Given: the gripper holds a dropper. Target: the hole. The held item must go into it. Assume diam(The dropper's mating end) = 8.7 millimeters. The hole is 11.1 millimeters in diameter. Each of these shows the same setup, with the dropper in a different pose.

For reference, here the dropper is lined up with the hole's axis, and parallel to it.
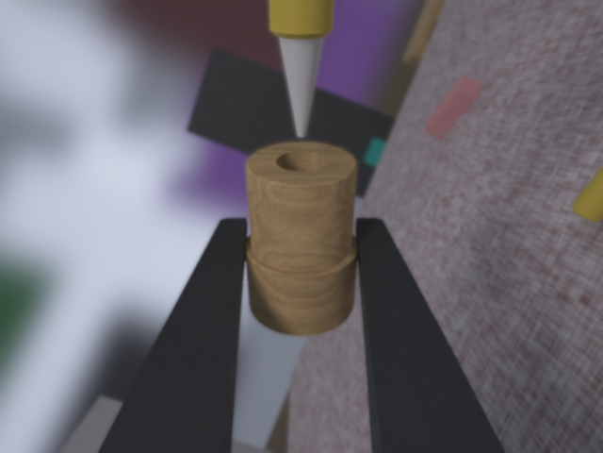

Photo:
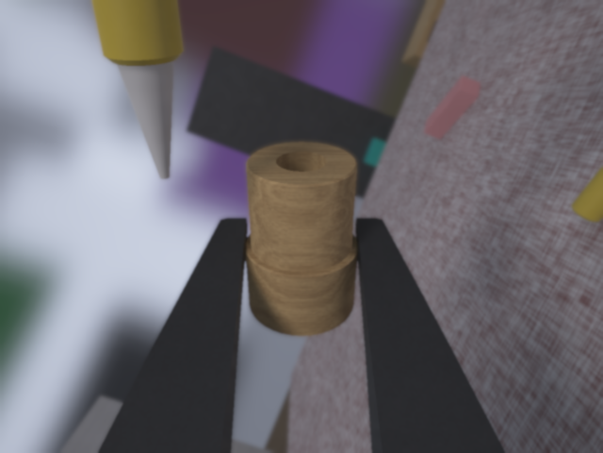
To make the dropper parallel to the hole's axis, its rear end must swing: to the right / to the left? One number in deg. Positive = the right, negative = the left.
0
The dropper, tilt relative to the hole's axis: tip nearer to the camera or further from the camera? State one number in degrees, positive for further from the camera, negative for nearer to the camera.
0
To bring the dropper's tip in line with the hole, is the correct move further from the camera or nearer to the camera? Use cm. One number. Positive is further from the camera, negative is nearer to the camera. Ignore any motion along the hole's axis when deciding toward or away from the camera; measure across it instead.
1.6
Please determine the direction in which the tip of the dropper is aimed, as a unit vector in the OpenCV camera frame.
[0.00, 0.86, 0.51]

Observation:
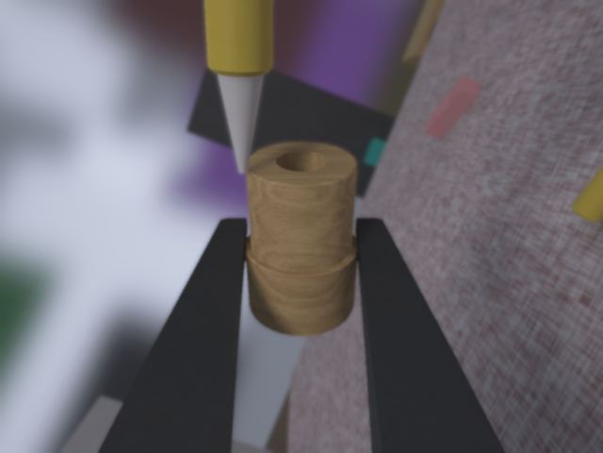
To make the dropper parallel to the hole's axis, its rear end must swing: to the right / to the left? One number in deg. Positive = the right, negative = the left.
-2
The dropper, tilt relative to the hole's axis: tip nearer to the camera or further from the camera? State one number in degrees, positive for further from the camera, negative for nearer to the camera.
-2
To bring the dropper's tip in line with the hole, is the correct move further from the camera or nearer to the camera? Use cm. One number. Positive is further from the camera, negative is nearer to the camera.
0.5
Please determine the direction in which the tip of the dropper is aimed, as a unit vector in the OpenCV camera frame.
[-0.04, 0.88, 0.47]

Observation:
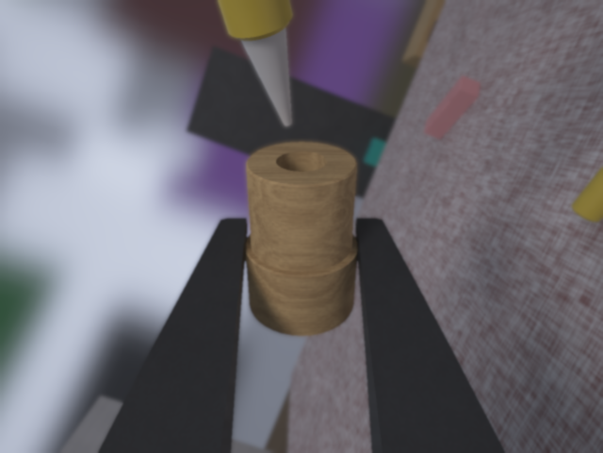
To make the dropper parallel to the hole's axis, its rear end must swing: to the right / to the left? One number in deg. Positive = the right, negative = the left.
13
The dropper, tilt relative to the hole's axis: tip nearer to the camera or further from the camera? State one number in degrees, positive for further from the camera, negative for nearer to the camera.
13
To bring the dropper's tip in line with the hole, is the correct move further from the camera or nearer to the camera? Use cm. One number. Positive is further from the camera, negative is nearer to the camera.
0.1
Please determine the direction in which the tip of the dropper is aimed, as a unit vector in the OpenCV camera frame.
[0.21, 0.70, 0.68]

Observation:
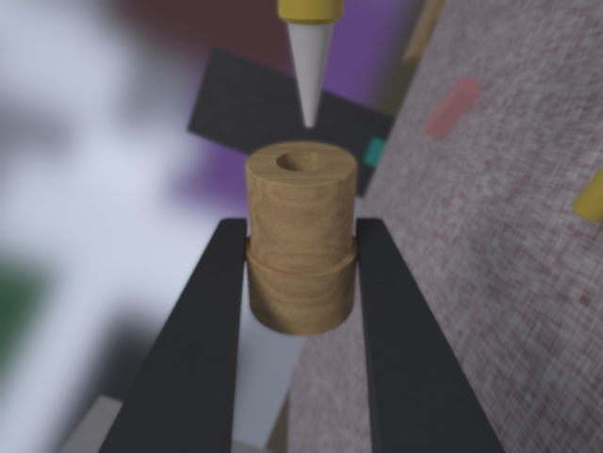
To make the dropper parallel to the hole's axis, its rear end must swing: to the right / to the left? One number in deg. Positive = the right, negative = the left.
0
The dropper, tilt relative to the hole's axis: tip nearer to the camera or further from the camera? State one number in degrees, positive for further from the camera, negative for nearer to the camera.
0
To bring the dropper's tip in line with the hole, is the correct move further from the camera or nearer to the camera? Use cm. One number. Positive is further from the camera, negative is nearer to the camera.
0.1
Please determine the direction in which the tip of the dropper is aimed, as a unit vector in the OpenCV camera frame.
[0.00, 0.86, 0.51]

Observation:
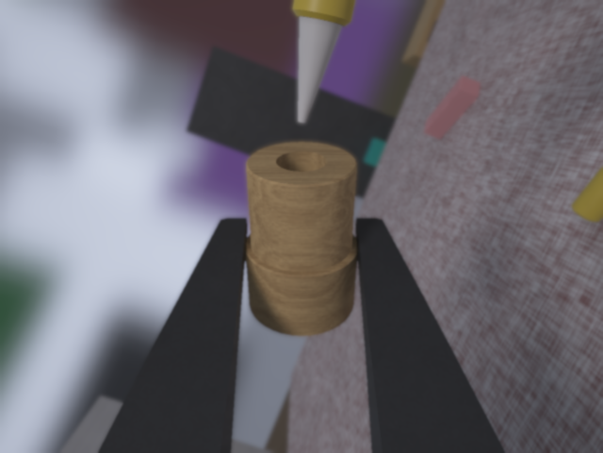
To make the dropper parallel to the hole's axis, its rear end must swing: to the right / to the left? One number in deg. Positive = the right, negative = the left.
-11
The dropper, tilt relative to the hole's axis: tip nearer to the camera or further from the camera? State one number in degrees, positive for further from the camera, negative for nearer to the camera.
-11
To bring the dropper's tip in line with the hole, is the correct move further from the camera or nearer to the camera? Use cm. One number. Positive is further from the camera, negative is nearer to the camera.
-0.2
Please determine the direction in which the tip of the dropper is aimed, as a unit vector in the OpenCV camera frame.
[-0.19, 0.92, 0.34]

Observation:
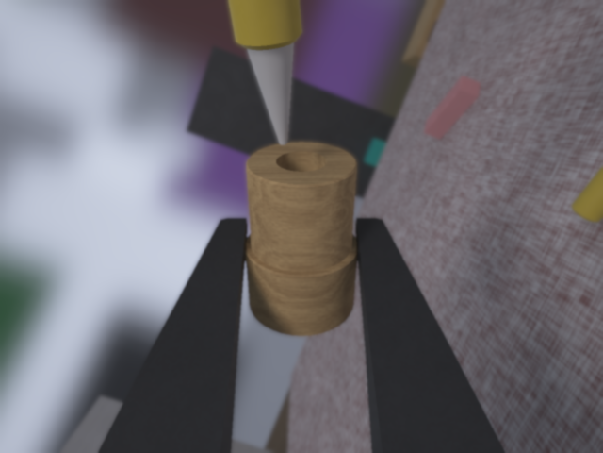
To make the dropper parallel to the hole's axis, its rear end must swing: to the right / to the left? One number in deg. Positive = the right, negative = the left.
6
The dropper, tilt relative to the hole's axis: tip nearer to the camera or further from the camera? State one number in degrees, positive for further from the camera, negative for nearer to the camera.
6
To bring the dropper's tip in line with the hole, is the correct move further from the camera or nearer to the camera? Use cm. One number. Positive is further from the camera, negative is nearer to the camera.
0.5
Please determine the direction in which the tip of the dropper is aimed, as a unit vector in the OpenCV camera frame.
[0.10, 0.79, 0.60]

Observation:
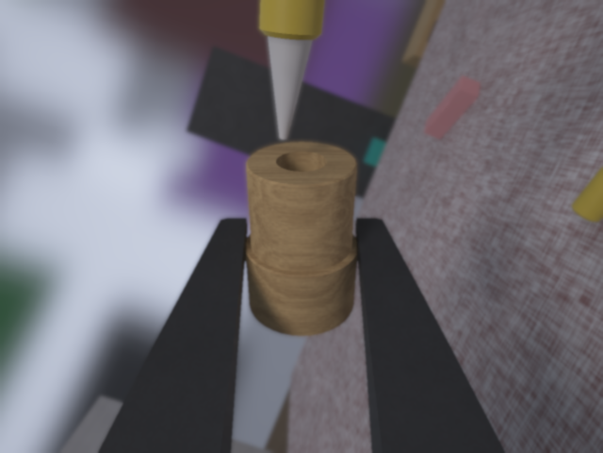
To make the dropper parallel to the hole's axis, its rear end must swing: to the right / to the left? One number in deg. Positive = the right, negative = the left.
-5
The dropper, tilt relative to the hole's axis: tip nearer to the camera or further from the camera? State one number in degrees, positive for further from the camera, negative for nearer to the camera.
-3
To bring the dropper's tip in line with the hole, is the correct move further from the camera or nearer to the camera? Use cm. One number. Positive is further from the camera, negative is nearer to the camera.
0.1
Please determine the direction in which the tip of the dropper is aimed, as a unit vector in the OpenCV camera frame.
[-0.08, 0.88, 0.46]
